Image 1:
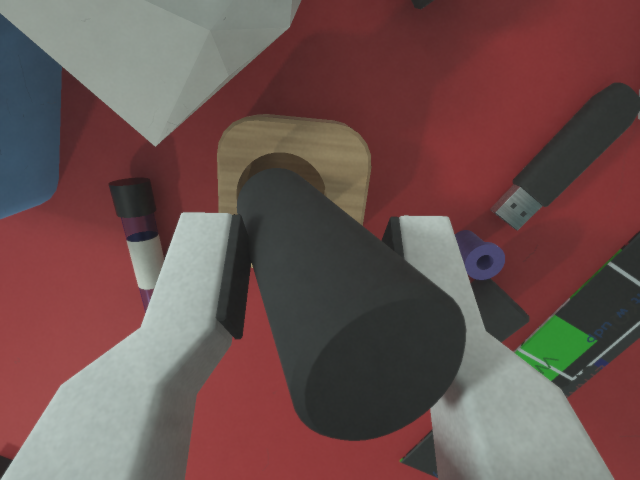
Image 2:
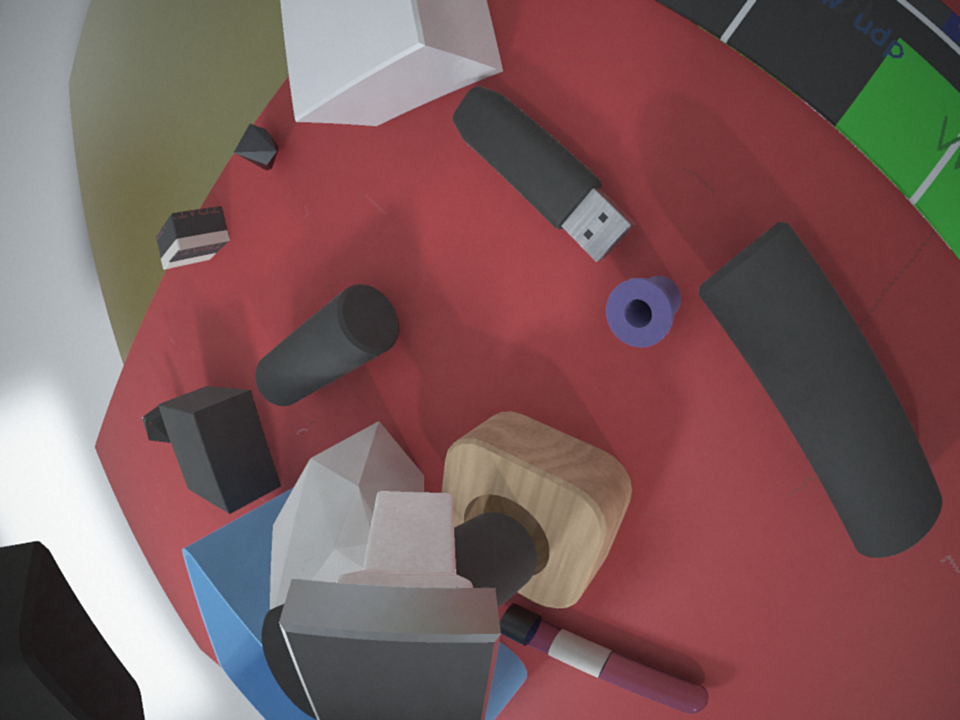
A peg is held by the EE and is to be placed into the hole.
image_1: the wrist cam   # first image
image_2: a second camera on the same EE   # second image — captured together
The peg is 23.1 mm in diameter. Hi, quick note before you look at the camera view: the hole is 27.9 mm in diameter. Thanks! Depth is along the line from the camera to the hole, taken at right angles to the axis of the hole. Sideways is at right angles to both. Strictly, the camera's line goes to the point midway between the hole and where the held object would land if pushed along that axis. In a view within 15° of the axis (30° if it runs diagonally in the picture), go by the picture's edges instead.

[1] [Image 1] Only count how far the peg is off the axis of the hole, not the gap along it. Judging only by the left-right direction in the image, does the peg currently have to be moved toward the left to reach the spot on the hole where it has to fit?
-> No
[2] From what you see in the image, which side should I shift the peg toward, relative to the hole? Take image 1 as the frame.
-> The right
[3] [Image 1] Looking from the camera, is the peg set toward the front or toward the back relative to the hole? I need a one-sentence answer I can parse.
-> It is set toward the back.
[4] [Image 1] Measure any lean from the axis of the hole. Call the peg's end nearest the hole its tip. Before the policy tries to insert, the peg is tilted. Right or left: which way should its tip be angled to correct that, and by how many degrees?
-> Right, 16 degrees
